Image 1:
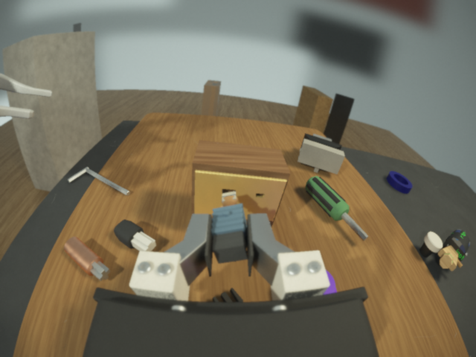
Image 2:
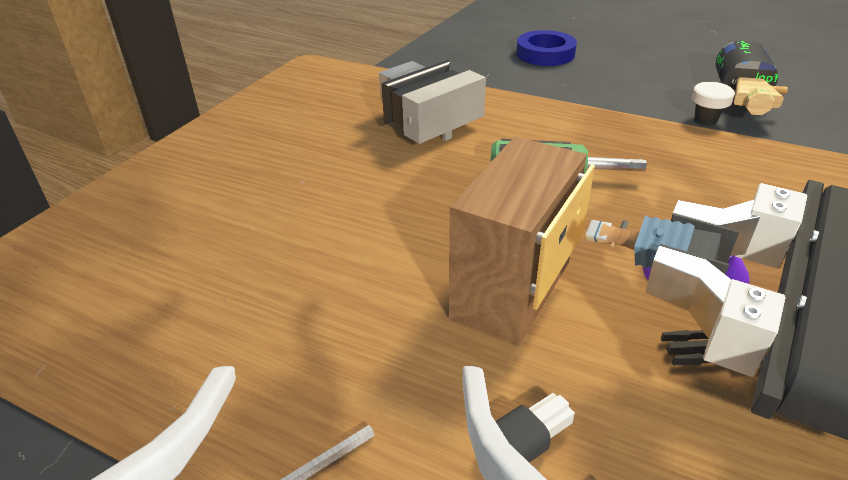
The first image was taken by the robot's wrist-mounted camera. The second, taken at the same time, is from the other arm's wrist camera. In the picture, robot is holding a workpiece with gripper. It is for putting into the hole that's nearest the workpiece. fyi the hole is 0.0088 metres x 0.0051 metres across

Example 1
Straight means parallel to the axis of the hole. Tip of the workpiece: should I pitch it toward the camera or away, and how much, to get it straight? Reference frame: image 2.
Toward, 4°
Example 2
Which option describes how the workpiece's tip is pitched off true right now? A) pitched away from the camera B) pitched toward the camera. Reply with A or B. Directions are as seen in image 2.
A
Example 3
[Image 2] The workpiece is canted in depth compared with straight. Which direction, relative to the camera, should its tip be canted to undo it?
Toward the camera
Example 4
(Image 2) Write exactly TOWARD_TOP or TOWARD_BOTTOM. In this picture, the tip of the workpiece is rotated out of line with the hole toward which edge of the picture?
TOWARD_BOTTOM
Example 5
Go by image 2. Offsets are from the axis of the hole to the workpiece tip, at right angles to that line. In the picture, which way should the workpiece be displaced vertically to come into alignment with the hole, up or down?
Down
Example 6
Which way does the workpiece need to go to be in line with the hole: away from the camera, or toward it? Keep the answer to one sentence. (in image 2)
It needs to go away from the camera.
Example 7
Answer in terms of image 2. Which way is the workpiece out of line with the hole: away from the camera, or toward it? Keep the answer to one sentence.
It is out of line toward the camera.
